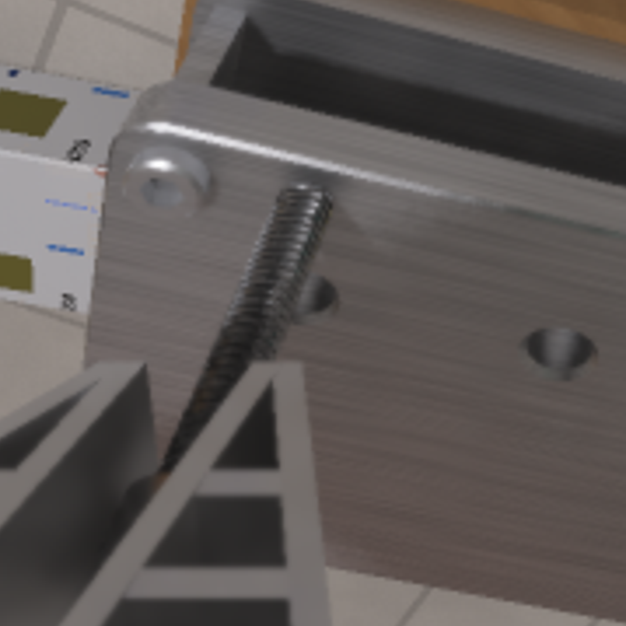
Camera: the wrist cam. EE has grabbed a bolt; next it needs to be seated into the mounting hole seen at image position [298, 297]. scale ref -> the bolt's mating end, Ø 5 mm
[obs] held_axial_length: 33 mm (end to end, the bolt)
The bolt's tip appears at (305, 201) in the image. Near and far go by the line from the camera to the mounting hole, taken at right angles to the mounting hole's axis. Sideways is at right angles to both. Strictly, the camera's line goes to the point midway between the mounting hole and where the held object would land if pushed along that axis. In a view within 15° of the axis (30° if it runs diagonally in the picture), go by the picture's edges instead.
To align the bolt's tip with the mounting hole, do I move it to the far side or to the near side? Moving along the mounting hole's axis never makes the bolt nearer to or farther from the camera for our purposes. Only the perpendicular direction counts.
far side

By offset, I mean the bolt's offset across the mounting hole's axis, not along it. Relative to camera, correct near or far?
Far
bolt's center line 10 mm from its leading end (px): (268, 294)
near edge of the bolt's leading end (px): (313, 183)
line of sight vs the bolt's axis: 49 degrees

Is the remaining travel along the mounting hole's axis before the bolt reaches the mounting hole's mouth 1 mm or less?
yes
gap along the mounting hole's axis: 0.0002 m
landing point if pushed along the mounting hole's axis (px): (306, 200)
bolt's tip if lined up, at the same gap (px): (297, 298)
